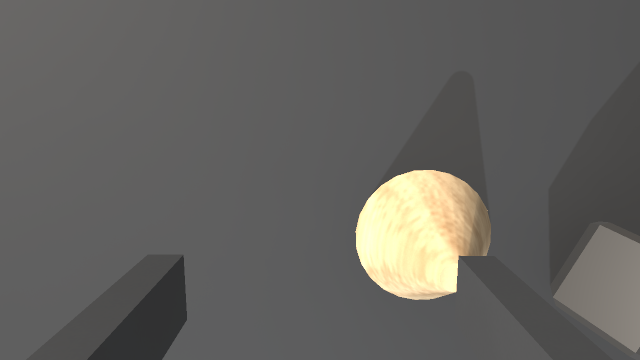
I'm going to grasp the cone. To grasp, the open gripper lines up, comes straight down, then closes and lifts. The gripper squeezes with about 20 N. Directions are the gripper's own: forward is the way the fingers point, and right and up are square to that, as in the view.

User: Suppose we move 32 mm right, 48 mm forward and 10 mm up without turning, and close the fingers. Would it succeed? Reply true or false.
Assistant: false

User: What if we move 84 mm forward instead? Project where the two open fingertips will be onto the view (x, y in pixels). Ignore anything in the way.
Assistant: [236, 219] and [406, 220]

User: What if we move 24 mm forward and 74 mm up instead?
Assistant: [197, 63] and [446, 64]

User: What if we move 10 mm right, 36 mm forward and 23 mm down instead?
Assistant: [239, 300] and [449, 301]

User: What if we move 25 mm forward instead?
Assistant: [206, 258] and [435, 259]
